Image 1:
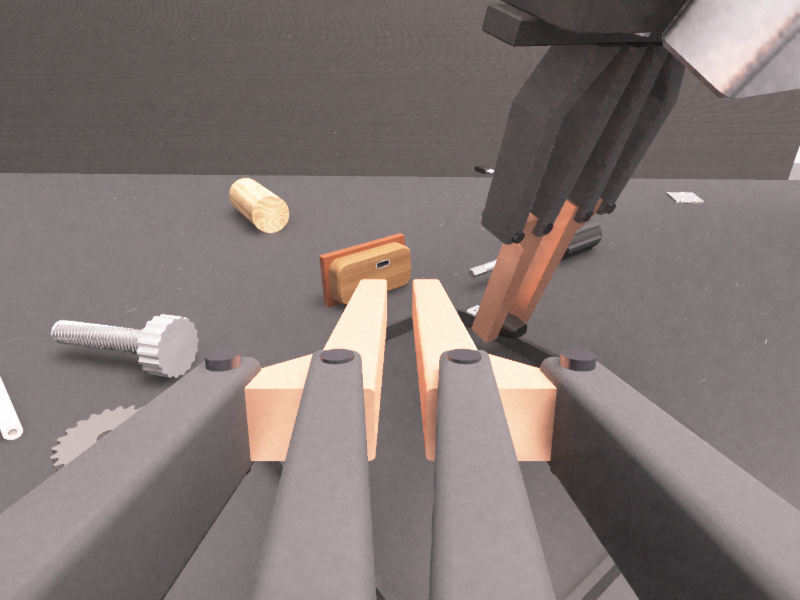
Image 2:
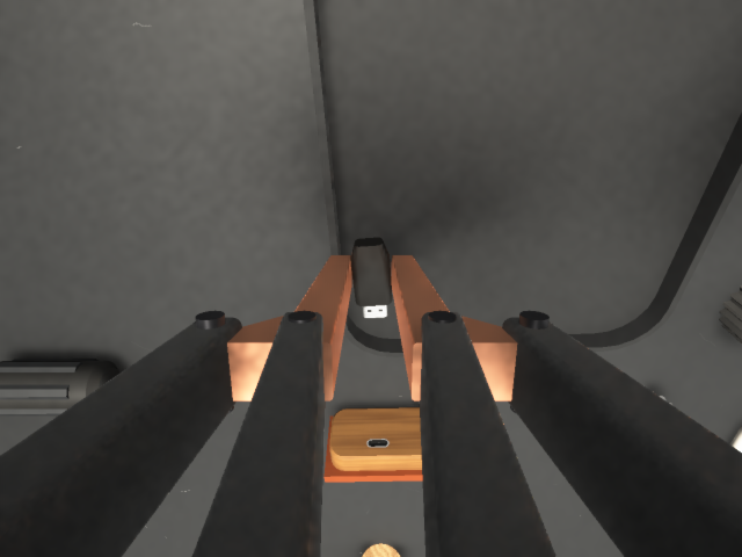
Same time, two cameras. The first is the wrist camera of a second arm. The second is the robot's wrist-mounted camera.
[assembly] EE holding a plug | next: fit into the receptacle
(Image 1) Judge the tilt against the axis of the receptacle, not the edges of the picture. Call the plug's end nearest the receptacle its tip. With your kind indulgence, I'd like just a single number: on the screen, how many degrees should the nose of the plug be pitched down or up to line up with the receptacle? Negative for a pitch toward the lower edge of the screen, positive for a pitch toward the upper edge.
+1.9°

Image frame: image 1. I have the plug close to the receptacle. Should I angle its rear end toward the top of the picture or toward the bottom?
Bottom

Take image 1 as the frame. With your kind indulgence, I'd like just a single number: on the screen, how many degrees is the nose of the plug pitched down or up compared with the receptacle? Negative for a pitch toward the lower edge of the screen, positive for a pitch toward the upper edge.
-1.9°

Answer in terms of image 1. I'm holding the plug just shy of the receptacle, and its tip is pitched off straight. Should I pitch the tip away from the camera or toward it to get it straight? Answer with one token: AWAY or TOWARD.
AWAY

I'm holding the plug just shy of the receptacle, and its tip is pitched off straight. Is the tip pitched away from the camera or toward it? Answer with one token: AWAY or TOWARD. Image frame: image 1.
TOWARD
